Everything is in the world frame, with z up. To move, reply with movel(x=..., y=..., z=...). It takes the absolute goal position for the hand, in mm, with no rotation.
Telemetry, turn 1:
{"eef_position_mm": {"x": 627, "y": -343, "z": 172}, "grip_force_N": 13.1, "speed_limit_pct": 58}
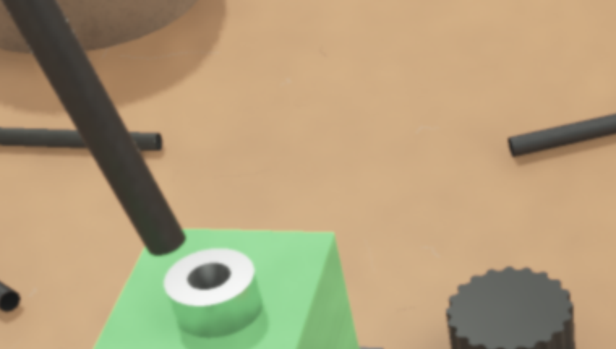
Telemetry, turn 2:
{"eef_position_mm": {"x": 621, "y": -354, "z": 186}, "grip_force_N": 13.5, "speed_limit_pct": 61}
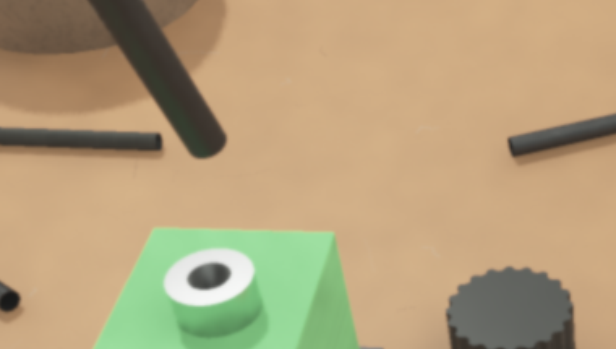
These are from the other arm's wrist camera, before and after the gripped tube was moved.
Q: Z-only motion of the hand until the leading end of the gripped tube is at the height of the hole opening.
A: movel(x=621, y=-354, z=158)
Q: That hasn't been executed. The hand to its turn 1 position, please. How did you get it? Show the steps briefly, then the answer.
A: Now at {"x": 621, "y": -354, "z": 186}
Move by {"x": 6, "y": 11, "z": -14}
x: 621 + 6 = 627
y: -354 + 11 = -343
z: 186 - 14 = 172
=> movel(x=627, y=-343, z=172)
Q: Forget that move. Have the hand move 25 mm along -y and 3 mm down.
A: movel(x=621, y=-379, z=183)
